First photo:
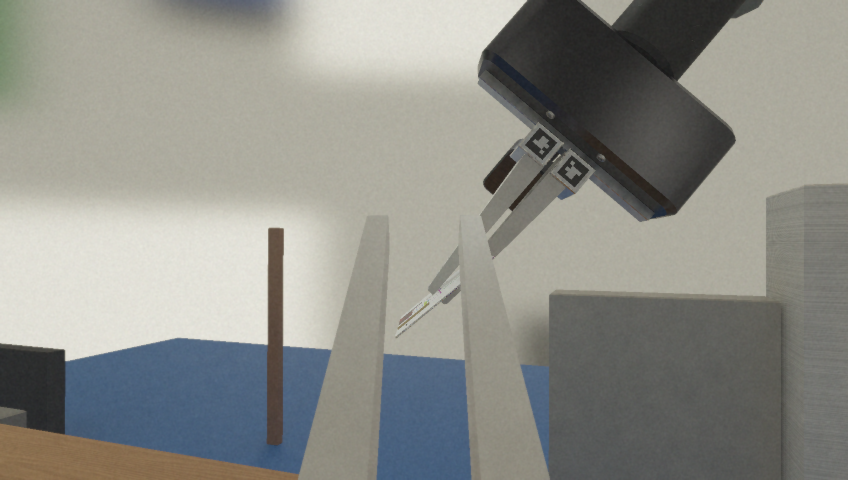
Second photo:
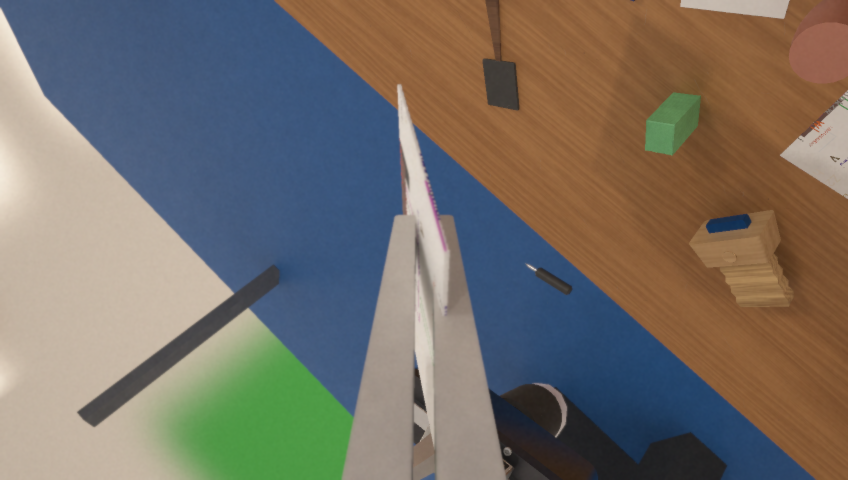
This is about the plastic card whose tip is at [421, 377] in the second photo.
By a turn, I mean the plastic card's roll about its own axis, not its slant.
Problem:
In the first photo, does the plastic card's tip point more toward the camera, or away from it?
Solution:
toward
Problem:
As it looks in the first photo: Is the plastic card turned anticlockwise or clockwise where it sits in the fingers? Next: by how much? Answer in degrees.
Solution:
10° clockwise
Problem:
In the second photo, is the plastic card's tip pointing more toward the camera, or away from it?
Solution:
away
